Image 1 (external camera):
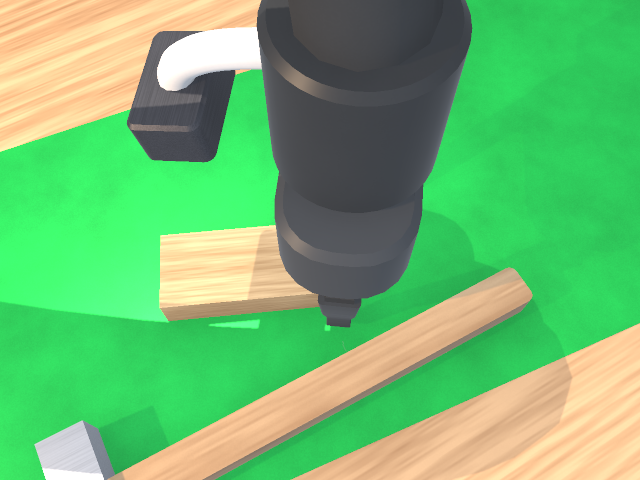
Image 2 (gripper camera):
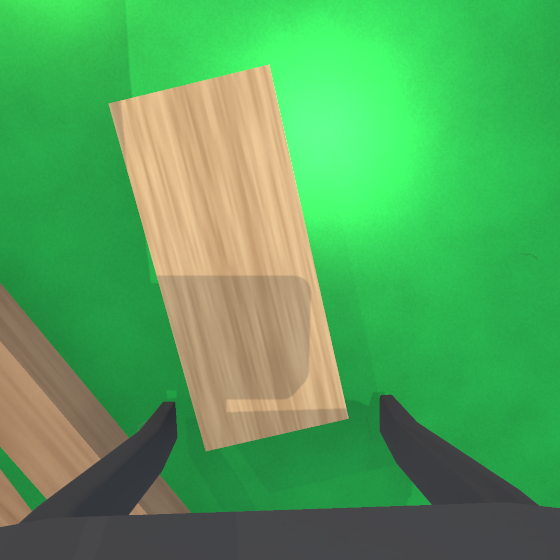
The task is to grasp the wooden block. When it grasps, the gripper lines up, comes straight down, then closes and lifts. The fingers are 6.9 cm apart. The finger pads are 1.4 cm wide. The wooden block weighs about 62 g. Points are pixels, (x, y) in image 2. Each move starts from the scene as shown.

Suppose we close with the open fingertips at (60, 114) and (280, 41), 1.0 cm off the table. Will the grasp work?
No.

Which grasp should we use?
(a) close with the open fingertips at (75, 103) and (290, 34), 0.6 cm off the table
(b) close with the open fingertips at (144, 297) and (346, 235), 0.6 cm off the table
(b)

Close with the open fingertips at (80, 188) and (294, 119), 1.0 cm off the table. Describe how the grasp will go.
It's held firmly, and lifts cleanly.

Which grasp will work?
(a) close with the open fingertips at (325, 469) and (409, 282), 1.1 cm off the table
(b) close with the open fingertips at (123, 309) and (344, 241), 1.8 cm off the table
(b)

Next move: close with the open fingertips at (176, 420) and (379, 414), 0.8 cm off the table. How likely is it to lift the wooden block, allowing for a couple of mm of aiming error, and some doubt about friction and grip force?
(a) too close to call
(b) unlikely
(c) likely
a

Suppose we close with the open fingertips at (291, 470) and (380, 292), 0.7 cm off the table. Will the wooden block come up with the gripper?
No.
